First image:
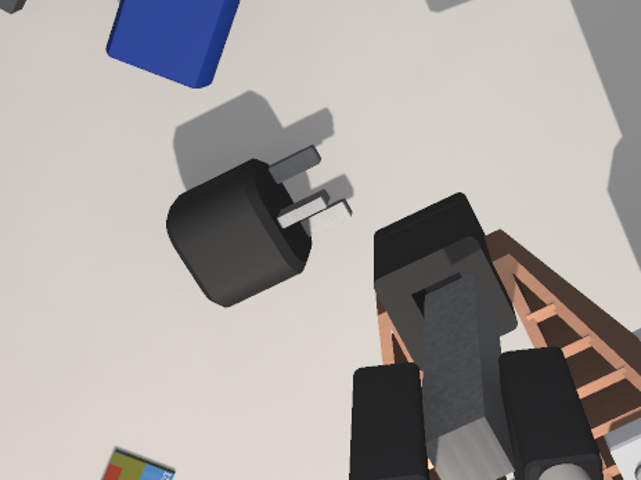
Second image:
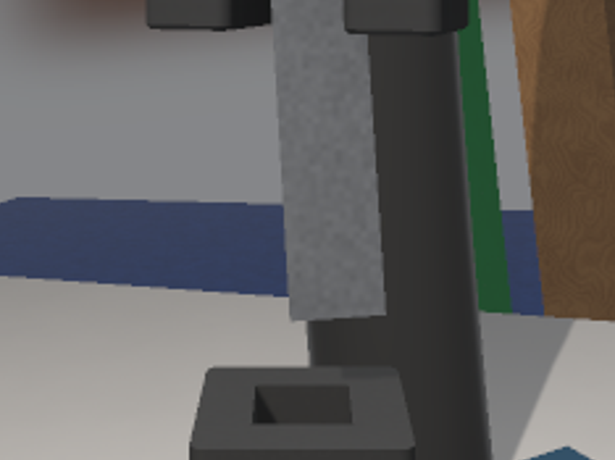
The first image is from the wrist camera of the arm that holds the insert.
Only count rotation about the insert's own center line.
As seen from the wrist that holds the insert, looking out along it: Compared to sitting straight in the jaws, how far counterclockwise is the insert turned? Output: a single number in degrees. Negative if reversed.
22
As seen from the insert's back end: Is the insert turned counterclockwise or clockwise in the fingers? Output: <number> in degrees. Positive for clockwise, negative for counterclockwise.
-22
